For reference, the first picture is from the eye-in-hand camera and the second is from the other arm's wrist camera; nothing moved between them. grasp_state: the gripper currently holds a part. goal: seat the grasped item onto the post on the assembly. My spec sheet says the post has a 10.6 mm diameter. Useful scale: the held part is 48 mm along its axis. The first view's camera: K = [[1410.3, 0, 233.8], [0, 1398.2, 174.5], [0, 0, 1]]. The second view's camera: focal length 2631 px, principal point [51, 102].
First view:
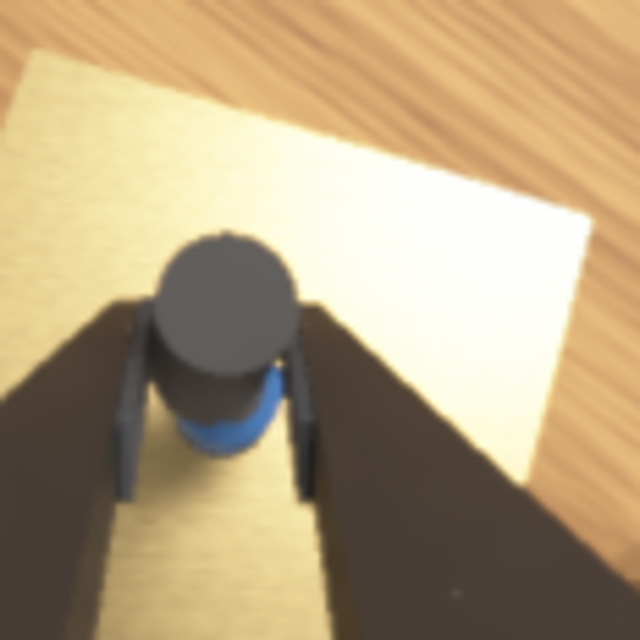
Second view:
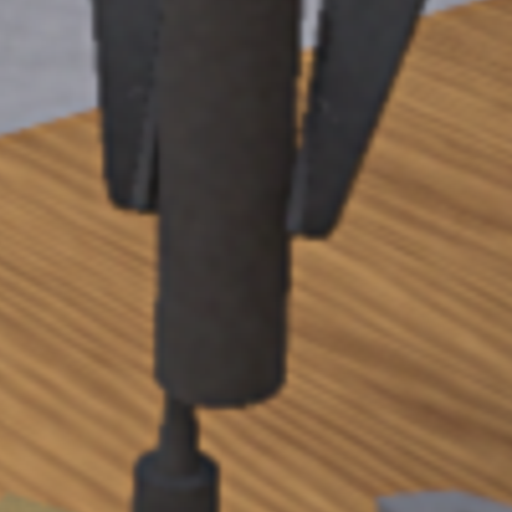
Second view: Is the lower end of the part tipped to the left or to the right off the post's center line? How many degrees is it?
Right, 1.2 degrees

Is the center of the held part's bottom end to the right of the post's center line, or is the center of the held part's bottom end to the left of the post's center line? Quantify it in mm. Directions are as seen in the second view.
Right, 4.1 mm

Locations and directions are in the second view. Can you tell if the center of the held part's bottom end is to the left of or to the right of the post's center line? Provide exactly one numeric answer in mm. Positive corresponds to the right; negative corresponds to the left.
+4.1
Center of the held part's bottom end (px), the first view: [206, 370]
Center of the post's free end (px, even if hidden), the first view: [237, 364]
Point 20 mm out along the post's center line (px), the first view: [244, 341]
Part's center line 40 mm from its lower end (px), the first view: [223, 315]
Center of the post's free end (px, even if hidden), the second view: [181, 379]
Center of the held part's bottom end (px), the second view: [219, 378]
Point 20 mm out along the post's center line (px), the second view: [190, 212]
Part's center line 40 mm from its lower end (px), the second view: [231, 35]
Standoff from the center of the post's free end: 0.3 mm
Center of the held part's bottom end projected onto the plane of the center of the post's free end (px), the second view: [219, 381]
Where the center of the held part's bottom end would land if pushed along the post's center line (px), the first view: [206, 370]
